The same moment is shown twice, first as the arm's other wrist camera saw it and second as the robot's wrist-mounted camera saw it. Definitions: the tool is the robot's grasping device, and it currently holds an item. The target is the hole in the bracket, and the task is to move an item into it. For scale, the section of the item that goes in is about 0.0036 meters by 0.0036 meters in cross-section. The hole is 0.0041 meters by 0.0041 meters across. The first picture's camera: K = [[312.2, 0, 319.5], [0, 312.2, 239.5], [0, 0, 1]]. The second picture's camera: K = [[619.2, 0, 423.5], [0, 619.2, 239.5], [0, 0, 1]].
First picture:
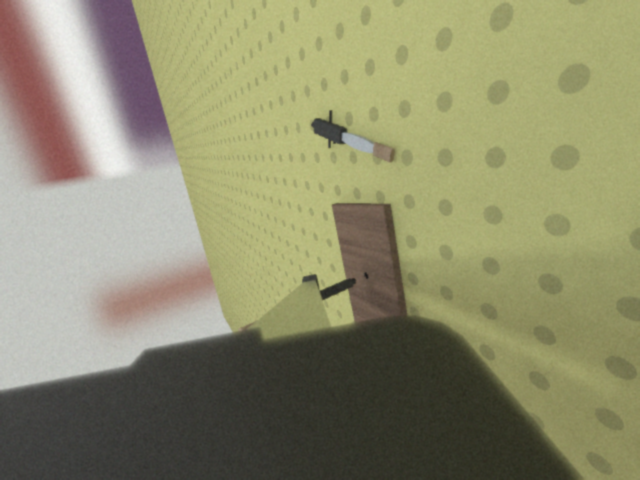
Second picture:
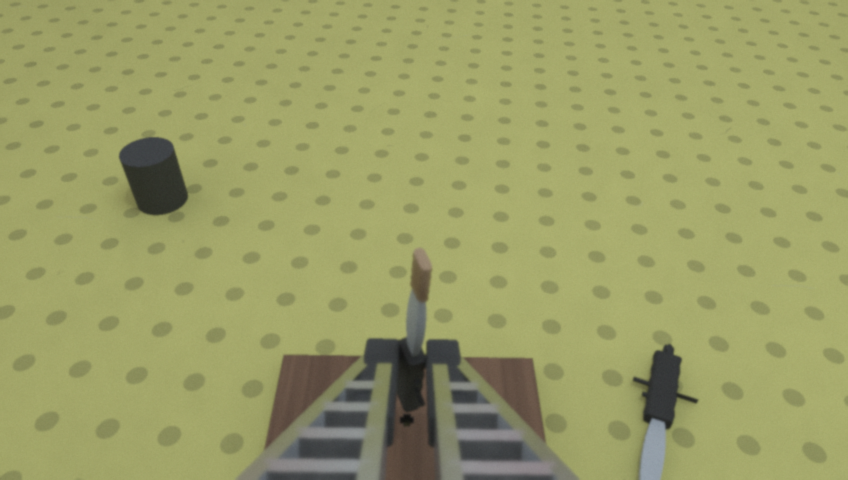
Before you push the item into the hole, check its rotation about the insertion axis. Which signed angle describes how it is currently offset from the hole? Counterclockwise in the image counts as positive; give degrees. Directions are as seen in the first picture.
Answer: +22°
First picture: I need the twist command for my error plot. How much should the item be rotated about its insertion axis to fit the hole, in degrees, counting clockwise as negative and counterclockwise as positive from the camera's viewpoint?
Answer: -22°
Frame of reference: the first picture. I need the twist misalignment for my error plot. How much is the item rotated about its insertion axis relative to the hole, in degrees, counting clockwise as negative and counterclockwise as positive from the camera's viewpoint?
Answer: 22°
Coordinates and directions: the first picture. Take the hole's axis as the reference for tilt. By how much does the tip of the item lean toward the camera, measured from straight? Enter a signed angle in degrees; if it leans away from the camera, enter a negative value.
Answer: -7°
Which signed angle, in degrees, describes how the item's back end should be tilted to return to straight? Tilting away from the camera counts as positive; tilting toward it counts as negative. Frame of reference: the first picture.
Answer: +7°
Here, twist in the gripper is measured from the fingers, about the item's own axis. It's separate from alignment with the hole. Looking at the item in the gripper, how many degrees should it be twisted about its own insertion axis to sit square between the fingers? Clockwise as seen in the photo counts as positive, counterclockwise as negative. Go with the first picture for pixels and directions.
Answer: 22°
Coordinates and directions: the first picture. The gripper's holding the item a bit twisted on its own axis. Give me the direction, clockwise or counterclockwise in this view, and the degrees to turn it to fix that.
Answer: Clockwise, 22°
